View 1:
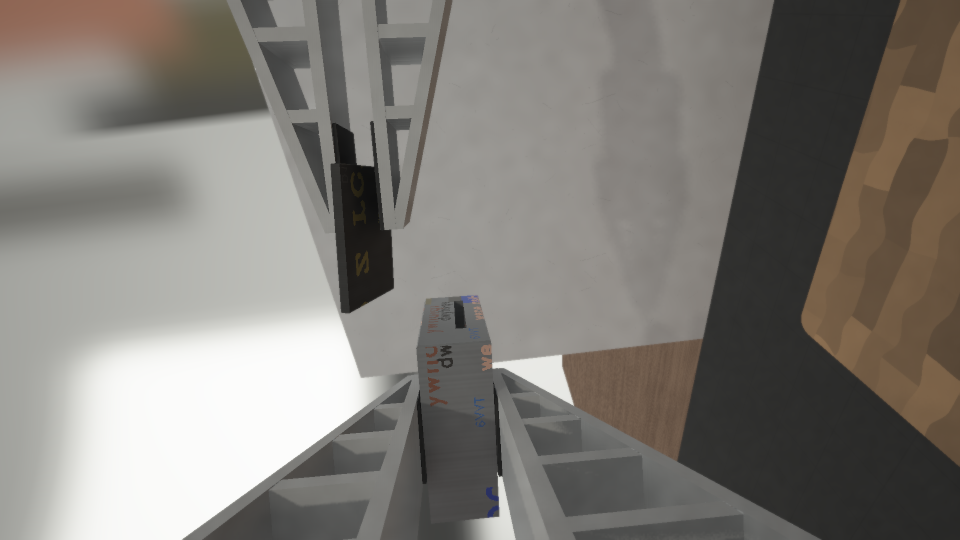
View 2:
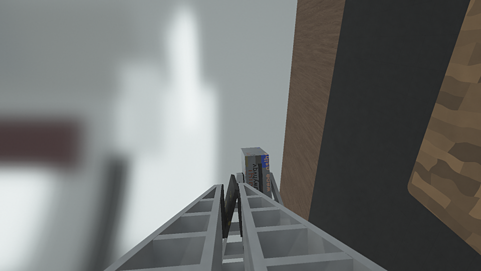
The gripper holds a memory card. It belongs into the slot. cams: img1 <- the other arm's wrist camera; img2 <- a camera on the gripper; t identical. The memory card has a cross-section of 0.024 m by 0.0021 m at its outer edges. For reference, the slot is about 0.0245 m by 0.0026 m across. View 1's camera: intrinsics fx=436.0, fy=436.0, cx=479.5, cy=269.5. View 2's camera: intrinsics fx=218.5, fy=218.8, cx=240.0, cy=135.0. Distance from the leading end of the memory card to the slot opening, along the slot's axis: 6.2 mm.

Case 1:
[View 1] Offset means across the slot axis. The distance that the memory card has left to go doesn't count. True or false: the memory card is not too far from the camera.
True

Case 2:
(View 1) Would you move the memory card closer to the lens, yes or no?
No

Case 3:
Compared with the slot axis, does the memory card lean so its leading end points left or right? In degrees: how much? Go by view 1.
left, 2°

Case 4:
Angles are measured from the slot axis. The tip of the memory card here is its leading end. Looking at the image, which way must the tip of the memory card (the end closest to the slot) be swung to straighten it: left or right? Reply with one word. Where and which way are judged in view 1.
right

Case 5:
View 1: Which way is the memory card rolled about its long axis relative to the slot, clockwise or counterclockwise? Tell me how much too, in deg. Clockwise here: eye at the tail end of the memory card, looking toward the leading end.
clockwise, 17°

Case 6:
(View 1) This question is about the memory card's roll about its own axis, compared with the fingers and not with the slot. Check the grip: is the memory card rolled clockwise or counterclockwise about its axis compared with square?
clockwise

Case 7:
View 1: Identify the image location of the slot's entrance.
(459, 313)

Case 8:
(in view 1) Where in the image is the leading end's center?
(370, 299)

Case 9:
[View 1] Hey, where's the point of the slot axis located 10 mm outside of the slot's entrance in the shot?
(457, 275)

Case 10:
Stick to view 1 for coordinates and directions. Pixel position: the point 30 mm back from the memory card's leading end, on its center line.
(363, 174)

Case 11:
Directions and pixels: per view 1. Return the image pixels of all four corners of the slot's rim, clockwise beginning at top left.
(453, 301), (462, 300), (466, 327), (455, 328)

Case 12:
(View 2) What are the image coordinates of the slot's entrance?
(260, 181)

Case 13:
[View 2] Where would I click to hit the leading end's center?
(228, 193)

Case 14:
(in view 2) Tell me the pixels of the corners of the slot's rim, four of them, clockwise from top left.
(258, 163), (261, 163), (263, 200), (259, 200)

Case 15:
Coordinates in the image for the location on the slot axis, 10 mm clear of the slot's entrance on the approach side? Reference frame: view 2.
(263, 186)

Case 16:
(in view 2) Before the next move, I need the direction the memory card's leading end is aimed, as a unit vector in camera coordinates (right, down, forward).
[-0.10, -0.05, 0.99]

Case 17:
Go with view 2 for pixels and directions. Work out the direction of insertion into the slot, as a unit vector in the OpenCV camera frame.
[-0.06, -0.06, 1.00]

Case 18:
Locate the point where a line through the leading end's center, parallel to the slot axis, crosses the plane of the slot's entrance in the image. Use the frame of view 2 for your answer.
(228, 189)

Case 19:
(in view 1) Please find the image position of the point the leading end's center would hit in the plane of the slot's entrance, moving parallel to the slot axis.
(372, 323)
